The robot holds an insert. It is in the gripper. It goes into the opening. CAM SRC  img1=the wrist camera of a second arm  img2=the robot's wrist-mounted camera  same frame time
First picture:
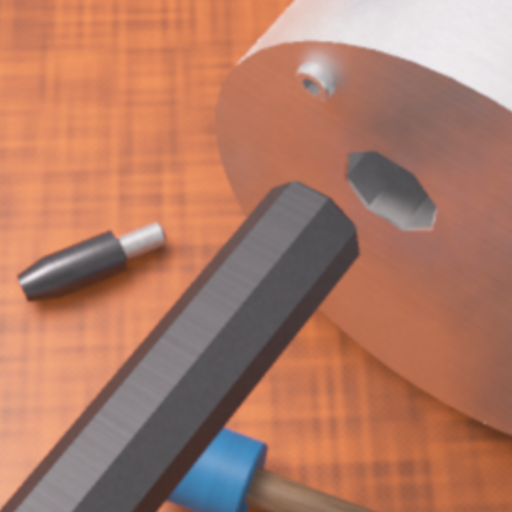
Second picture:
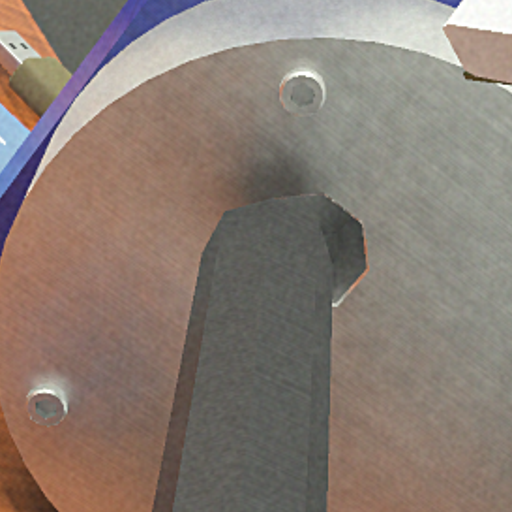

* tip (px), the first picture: [319, 217]
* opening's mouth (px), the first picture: [389, 191]
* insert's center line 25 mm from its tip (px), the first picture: [233, 321]
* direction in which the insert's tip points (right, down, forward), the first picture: [0.58, -0.73, 0.37]
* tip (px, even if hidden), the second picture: [268, 256]
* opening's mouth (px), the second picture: [305, 253]
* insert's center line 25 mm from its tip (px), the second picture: [259, 334]
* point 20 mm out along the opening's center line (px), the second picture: [302, 310]
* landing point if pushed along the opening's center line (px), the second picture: [271, 225]
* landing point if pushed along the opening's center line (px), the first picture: [357, 171]
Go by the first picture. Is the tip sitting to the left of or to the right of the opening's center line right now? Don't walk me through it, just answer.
left
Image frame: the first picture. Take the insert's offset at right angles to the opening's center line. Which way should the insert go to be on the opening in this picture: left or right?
right
